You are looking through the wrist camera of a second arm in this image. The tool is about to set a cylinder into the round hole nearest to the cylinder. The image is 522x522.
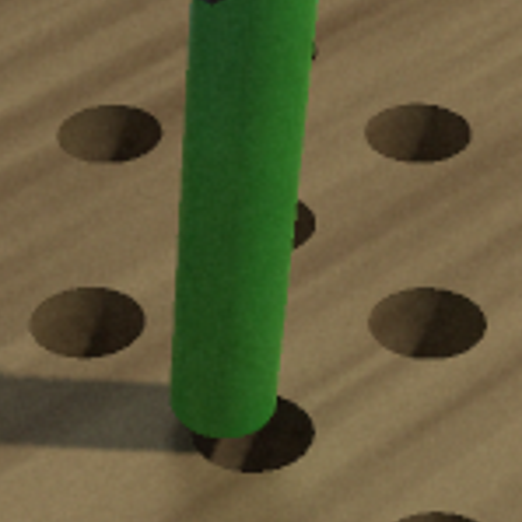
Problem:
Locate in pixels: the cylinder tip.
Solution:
(222, 397)

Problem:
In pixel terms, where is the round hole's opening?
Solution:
(252, 432)

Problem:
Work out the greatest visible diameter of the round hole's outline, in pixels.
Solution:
123

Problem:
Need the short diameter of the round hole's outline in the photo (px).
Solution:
79

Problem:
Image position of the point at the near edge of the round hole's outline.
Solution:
(253, 472)

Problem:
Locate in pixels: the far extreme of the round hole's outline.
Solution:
(251, 393)

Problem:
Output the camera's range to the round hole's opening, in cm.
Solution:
16.3 cm

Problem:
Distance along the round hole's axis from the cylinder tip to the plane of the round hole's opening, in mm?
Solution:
2.2 mm

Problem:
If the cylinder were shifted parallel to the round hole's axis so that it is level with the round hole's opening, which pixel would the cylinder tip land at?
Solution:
(223, 423)

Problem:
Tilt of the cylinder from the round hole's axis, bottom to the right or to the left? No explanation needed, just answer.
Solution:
left

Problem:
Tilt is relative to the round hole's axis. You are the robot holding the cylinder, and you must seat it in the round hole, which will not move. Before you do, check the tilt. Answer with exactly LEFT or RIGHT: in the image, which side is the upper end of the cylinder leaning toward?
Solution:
RIGHT

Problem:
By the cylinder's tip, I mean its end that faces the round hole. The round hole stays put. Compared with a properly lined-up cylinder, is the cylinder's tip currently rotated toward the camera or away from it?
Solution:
The tip is rotated 10° away from the camera.

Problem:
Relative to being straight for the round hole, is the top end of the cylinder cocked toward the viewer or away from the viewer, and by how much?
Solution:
Toward the viewer, 10°

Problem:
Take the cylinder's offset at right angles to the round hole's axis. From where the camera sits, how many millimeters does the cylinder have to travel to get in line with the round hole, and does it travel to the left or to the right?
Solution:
1.9 mm, to the right

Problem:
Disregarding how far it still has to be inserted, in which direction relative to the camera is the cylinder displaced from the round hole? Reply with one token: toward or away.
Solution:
away

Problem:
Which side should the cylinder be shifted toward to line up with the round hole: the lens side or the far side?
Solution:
the lens side
